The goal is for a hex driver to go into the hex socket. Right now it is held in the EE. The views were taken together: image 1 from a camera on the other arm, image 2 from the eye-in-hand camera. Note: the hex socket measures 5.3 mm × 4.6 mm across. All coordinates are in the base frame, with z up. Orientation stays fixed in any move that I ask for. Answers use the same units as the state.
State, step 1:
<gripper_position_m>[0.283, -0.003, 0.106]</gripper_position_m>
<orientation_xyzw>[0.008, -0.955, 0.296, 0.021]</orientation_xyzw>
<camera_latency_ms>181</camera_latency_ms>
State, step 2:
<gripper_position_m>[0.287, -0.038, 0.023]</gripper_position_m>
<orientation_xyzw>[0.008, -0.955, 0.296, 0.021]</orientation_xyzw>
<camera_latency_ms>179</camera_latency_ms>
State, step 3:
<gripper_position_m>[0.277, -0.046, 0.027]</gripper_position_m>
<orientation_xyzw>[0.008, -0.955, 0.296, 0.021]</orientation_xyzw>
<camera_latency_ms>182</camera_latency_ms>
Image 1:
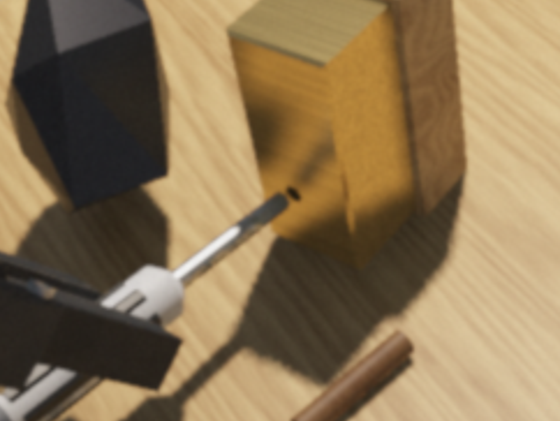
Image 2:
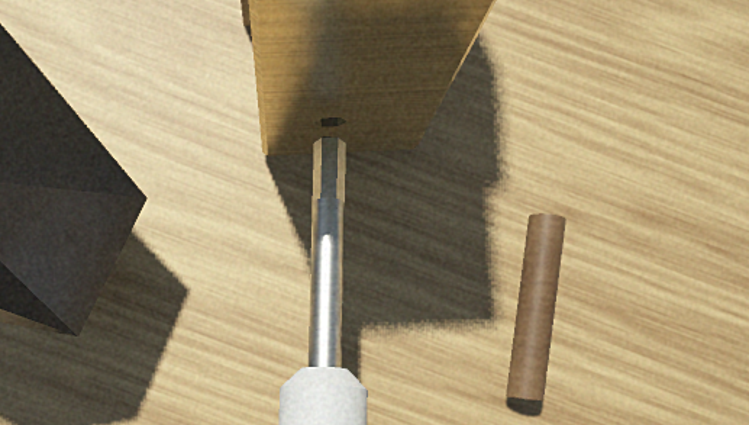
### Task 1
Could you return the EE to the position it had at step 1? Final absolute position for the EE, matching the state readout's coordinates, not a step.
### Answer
[0.283, -0.003, 0.106]

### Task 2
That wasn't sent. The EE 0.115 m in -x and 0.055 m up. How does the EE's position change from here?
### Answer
[-0.115, 0.000, 0.055]
